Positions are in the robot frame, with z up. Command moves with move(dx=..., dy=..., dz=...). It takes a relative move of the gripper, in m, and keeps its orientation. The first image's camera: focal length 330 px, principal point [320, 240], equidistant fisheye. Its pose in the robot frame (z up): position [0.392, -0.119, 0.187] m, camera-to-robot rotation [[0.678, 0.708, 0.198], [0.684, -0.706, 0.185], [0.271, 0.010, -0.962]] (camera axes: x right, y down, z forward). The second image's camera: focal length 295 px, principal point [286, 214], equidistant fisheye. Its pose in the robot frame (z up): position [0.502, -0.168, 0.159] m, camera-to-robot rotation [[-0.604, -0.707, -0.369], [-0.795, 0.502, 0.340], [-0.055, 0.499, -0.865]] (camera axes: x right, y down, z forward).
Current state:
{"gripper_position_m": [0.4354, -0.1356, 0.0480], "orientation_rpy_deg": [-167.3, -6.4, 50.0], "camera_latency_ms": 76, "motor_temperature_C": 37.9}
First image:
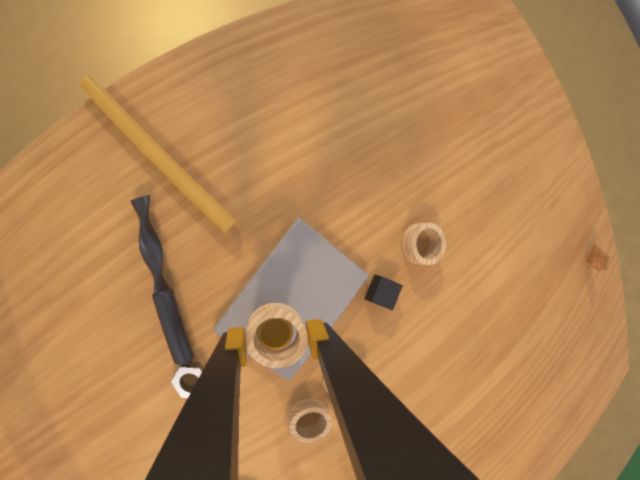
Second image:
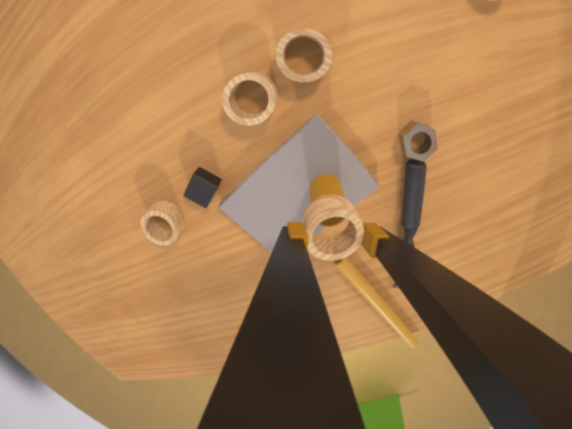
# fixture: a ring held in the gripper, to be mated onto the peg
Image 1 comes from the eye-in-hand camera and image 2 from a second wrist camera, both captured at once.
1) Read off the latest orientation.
[-167.3, -6.4, 50.0]
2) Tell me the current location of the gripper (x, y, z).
[0.4354, -0.1356, 0.0480]
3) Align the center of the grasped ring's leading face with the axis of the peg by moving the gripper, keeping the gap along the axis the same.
move(dx=0.0020, dy=-0.0015, dz=0.0000)
